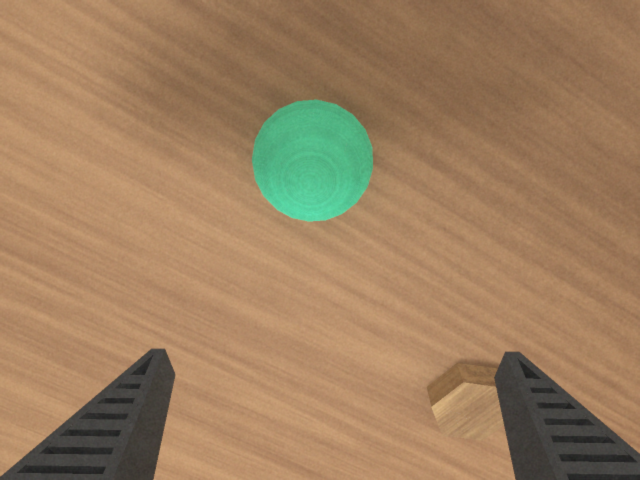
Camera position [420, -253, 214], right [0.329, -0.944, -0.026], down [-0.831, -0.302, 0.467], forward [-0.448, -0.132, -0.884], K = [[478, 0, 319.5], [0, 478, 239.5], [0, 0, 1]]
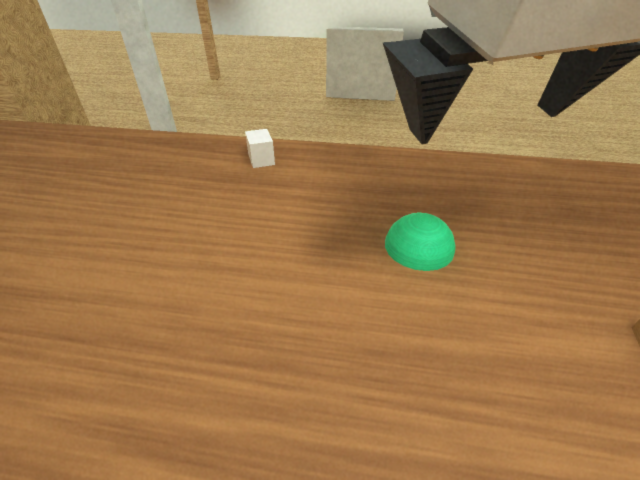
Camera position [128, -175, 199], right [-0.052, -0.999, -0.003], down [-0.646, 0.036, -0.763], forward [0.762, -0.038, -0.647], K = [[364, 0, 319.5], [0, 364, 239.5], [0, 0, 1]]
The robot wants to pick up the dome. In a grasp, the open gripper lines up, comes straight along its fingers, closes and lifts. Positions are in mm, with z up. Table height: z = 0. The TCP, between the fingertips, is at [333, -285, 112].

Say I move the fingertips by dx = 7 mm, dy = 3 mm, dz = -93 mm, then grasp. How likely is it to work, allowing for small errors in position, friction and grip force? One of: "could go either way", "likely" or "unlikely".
unlikely

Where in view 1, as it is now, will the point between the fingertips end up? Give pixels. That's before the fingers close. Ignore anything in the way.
[333, 206]

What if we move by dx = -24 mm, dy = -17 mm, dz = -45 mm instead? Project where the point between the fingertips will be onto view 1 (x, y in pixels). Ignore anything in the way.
[354, 339]

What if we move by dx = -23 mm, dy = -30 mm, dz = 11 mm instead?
[403, 474]

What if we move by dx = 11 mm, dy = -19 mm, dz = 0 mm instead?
[411, 351]

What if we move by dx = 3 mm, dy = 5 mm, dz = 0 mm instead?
[321, 351]
